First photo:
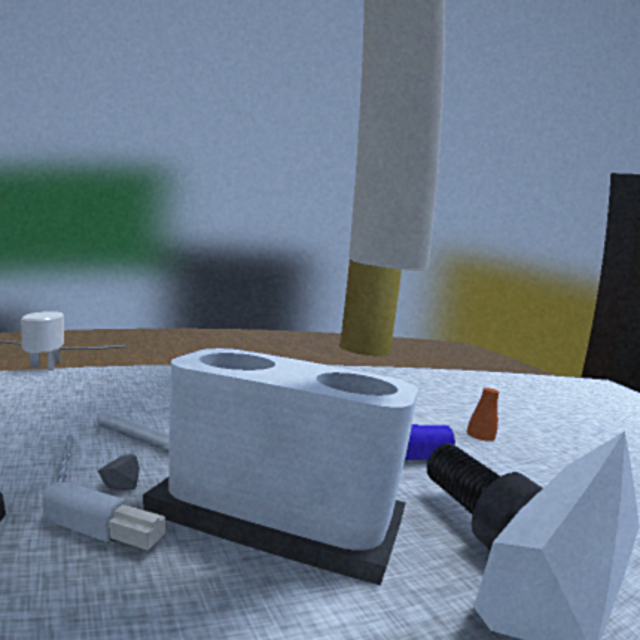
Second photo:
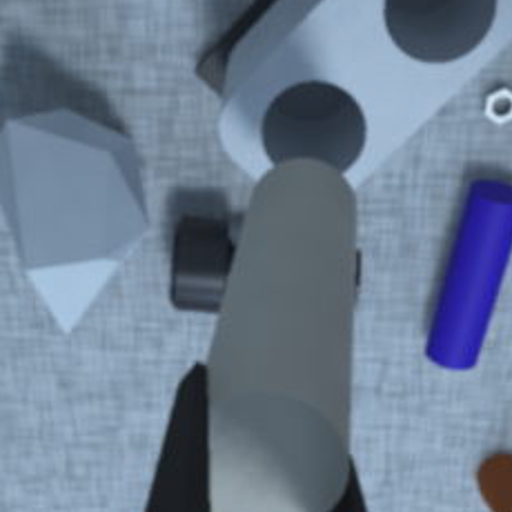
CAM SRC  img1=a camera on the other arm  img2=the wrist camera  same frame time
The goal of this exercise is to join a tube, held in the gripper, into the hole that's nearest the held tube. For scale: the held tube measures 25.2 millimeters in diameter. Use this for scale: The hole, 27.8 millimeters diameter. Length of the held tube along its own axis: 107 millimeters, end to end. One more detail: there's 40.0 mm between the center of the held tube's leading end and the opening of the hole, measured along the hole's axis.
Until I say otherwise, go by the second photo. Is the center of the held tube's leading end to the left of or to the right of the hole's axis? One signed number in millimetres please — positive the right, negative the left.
-3.4
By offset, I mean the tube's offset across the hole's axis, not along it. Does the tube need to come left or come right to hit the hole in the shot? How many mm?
Right, 3.4 mm
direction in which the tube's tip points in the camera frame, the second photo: [0.08, -0.51, 0.86]
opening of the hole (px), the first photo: (357, 383)
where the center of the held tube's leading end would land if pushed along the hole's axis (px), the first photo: (371, 385)
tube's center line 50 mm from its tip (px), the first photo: (400, 111)
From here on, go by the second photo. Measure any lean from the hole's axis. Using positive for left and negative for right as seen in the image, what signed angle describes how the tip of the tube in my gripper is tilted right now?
-4°
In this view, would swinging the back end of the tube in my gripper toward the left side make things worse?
Yes
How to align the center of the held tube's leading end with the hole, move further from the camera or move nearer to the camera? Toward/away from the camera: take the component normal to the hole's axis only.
nearer
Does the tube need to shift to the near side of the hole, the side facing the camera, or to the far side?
near
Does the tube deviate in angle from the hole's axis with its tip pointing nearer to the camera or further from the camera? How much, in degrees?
further, 3°
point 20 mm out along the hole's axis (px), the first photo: (365, 323)
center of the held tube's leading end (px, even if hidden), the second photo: (303, 209)
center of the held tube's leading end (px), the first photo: (388, 264)
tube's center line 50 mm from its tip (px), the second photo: (289, 301)
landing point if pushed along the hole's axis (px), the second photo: (301, 146)
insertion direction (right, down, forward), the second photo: [0.02, -0.56, 0.83]
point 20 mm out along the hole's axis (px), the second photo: (315, 161)
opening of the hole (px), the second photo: (313, 133)
